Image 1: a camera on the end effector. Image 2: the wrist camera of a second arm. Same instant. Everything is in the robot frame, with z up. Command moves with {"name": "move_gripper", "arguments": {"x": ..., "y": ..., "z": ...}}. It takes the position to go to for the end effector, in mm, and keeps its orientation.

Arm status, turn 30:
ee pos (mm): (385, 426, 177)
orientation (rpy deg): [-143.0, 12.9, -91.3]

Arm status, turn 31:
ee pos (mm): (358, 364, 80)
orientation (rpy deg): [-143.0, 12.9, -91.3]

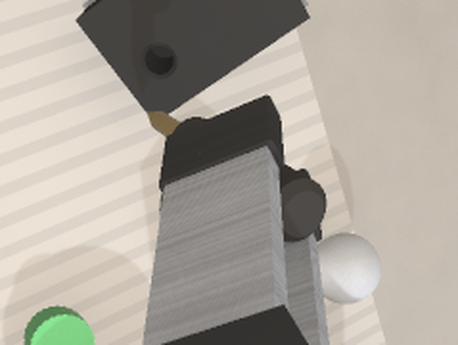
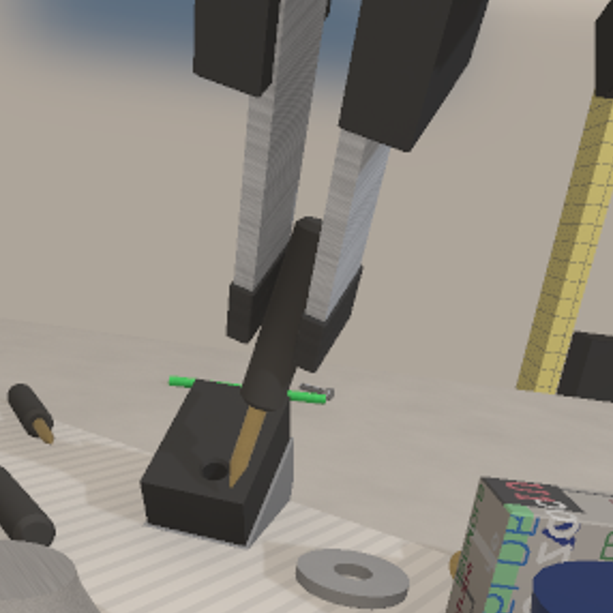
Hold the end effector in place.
{"name": "move_gripper", "arguments": {"x": 358, "y": 364, "z": 80}}
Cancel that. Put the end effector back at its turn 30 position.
{"name": "move_gripper", "arguments": {"x": 385, "y": 426, "z": 177}}
